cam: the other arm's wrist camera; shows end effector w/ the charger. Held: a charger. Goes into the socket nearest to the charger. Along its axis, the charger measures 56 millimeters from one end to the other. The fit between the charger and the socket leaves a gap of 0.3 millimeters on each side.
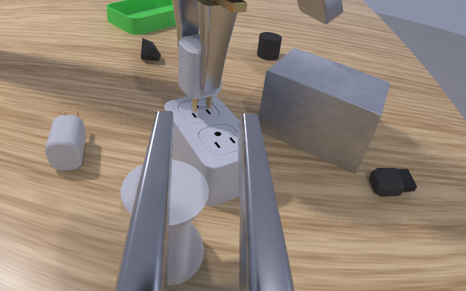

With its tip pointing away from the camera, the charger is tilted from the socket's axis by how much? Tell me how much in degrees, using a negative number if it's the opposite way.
0.0
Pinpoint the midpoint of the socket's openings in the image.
(198, 110)
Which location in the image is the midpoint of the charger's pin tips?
(198, 105)
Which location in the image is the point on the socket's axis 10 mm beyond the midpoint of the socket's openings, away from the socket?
(199, 100)
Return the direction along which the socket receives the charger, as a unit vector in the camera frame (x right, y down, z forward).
[-0.04, 0.82, 0.57]
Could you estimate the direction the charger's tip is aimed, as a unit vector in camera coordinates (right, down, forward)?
[-0.03, 0.82, 0.57]
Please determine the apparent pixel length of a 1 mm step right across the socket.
1.2
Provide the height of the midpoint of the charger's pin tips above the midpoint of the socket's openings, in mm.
4.7
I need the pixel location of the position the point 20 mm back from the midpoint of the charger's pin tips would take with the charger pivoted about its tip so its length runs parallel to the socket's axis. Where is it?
(199, 84)
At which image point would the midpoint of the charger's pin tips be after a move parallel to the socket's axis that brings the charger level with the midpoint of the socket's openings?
(198, 110)
